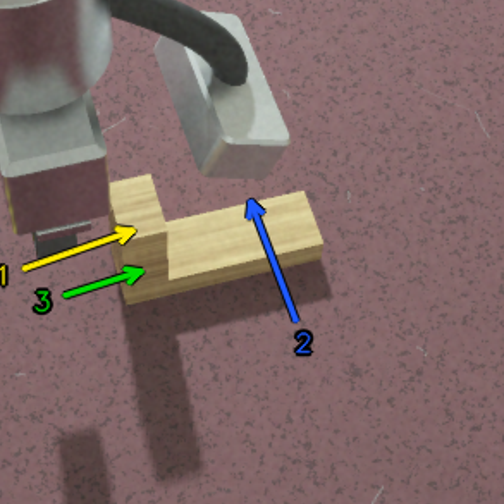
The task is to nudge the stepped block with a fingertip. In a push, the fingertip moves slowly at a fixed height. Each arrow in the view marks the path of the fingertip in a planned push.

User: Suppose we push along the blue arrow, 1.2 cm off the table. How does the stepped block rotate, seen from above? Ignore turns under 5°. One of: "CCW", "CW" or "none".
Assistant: CCW
